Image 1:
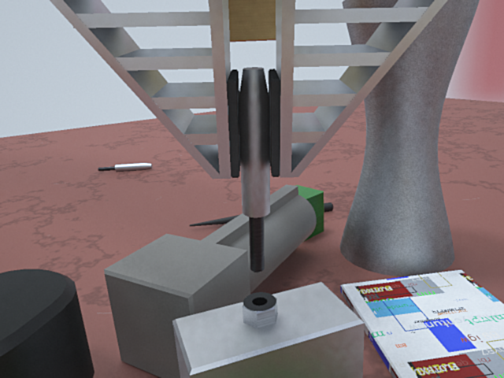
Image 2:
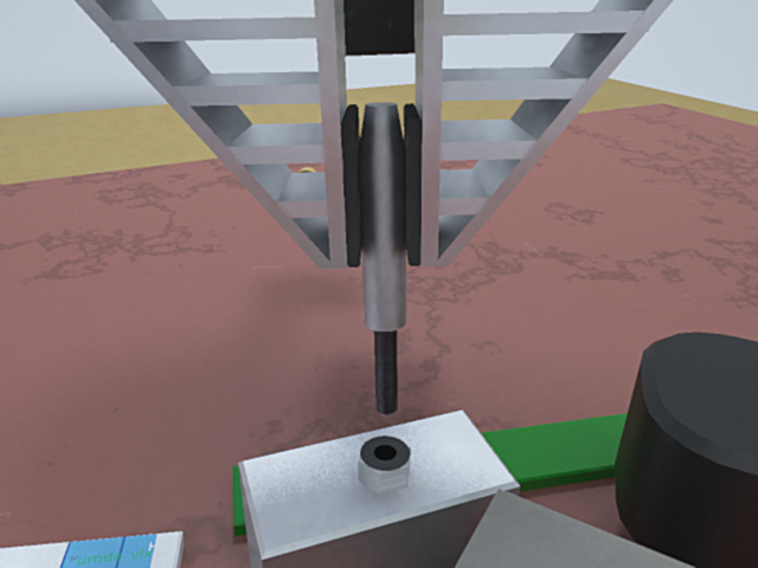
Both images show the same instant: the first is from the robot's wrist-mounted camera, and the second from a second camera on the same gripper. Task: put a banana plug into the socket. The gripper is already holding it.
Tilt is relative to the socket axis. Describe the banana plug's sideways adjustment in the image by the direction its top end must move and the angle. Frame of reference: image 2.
Right, 2°

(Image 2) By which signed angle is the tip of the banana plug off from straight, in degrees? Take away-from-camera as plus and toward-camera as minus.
-5°
